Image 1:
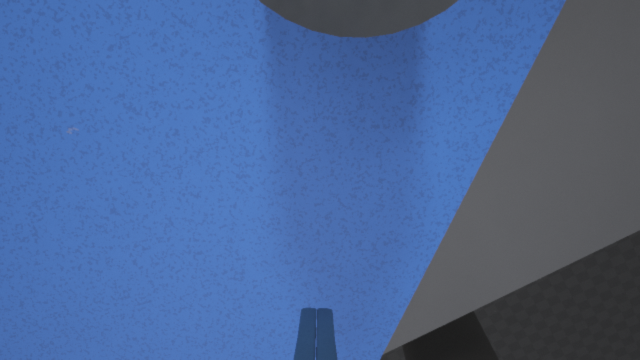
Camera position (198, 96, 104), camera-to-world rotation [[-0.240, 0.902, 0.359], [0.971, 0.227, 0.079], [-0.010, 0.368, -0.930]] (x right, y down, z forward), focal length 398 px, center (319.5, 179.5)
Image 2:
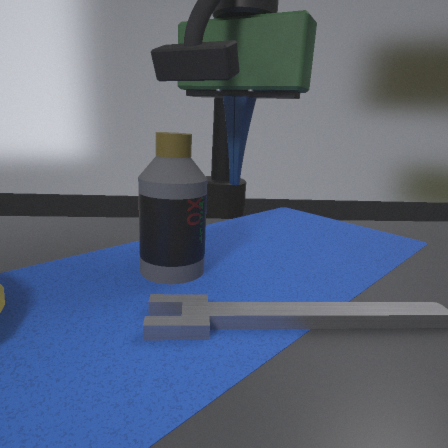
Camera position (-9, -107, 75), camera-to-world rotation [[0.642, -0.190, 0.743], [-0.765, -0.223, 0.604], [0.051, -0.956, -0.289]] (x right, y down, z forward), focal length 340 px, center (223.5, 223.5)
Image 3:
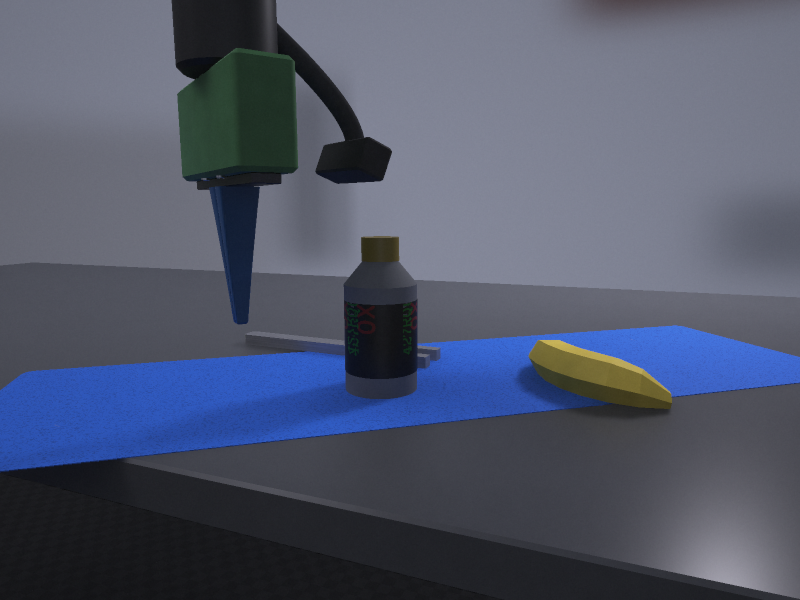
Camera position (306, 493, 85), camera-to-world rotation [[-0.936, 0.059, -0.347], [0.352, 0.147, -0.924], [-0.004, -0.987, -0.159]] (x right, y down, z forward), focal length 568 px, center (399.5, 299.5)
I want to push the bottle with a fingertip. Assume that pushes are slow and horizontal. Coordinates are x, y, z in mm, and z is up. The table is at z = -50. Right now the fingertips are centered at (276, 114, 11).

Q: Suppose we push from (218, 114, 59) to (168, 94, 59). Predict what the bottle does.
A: It starts to tip over.
